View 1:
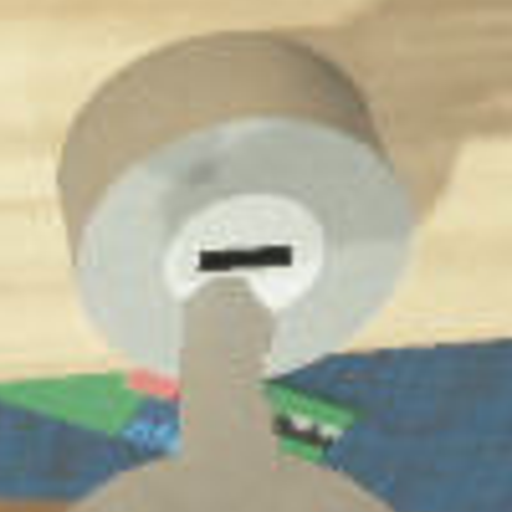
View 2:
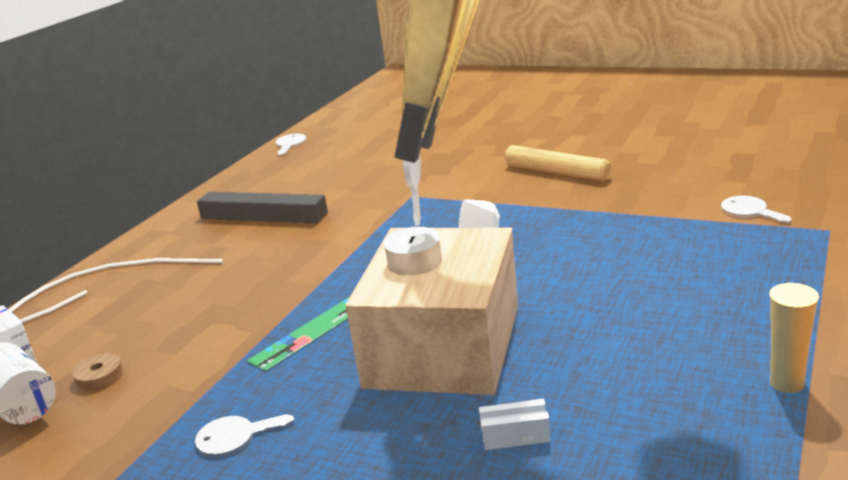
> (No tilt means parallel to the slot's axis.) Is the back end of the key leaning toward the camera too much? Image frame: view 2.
No
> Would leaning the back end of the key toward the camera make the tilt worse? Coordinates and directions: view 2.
No
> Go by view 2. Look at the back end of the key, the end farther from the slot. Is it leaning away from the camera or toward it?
Away
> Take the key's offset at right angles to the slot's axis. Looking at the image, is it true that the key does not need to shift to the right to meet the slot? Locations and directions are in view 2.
Yes
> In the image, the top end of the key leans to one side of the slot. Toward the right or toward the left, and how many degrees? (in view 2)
Toward the right, 3°
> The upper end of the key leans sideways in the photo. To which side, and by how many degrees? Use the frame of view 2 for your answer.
Right, 3°
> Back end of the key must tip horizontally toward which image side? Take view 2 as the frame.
Left
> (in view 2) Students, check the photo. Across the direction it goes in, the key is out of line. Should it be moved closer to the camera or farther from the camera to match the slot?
Closer
